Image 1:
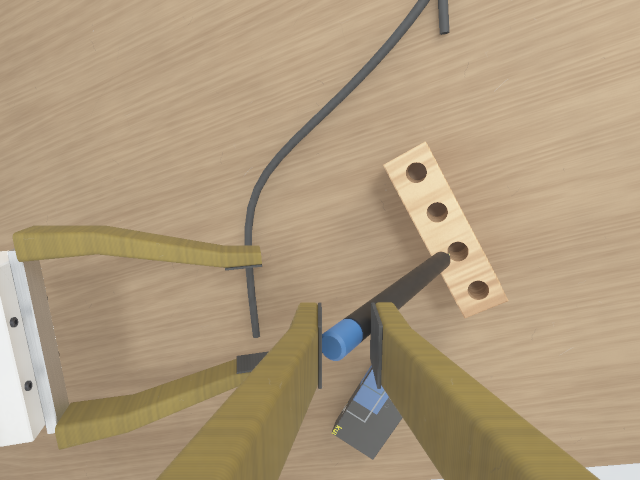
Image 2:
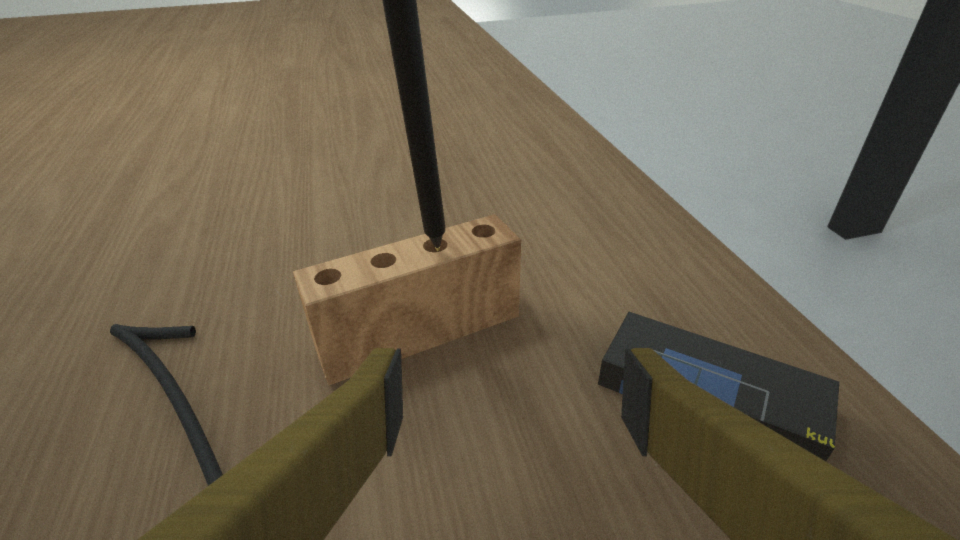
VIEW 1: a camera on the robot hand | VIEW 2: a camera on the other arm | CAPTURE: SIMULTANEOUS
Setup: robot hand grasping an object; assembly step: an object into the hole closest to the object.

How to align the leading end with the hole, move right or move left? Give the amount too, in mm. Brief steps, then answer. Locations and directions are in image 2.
Leading end at (438, 250), hole at (435, 245)
Gap along the axis ≈ 0.3 mm
Pushed straight in, it lands at (438, 251)
Its miss has a component of 2.3 px right
Scale that way ≈ 2.19 px/mm
Offset = 2.3 / 2.19 = 1.1 mm
=> Left, 1.1 mm

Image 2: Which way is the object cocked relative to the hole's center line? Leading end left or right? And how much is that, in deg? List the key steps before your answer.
Leading end at (438, 250)
50 mm back along its center line: (425, 168)
If it were straight, that would be at (429, 147)
The difference has a component of 5.8 px left
At about 2.59 px/mm, that's 5.8 / 2.59 = 2.2 mm
Its tail end leans asin(2.2 / 50) = 3° that way, so its leading end points right
=> Right, 3°

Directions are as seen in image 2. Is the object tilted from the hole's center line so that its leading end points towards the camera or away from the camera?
Away

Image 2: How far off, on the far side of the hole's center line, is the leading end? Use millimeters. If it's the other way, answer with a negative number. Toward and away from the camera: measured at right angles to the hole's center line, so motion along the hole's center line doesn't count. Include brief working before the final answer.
Image 2: leading end at (438, 250), hole at (435, 245)
Image 1: leading end at (449, 254), hole at (457, 251)
Let g be the gap along the axis, d the offset away from image 2's camera, and s the offset to the right in image 2
s ≈ 1.1 mm
In image 2 it looks -2.5 mm out along the axis: 0.83 g + 0.56 d = -2.5
In image 1 it looks -5.0 mm across the axis (right is positive): 0.99 d - 0.11 s = -5.0
Solving: g = 0.3 mm, d = -4.9 mm
=> -4.9
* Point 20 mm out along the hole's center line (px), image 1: (459, 260)
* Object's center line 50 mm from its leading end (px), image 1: (420, 277)
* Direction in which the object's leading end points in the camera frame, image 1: [0.52, -0.18, 0.83]
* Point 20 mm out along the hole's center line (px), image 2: (432, 207)
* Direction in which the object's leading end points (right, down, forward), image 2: [0.03, 0.59, 0.81]
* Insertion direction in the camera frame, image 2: [0.02, 0.80, 0.61]
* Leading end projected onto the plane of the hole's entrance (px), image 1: (449, 254)
